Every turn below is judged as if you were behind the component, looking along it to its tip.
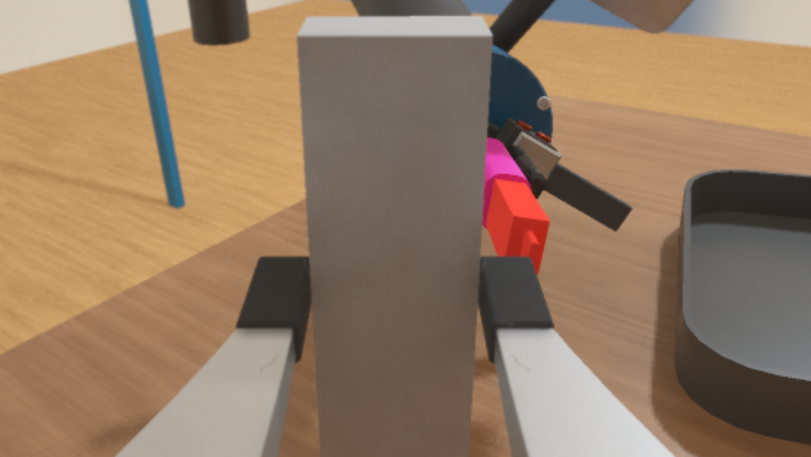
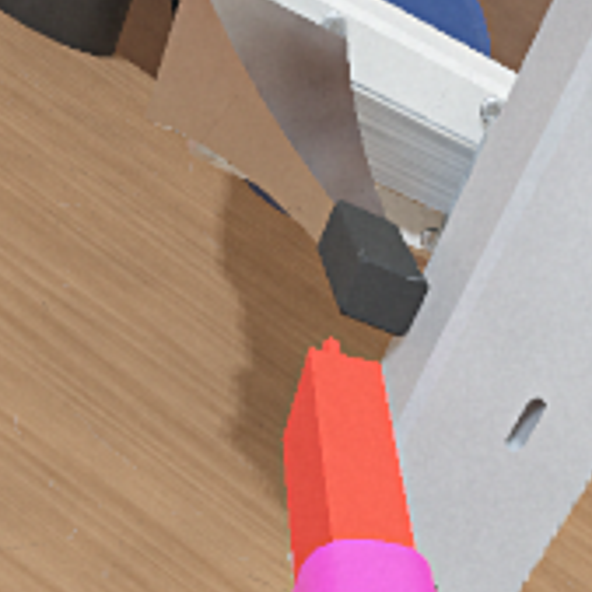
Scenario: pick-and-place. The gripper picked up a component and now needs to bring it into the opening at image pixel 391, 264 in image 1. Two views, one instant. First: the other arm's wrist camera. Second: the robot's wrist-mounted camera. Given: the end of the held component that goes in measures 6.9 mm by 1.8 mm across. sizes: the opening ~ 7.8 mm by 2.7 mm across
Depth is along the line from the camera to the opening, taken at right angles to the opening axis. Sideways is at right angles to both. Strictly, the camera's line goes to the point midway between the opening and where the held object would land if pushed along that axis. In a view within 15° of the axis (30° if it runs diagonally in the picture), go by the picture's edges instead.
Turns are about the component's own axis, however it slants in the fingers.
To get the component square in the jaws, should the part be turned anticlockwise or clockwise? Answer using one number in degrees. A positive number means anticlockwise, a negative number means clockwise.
22
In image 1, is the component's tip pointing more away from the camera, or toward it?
toward
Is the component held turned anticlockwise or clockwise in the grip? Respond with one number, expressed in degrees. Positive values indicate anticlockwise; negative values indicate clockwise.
-22
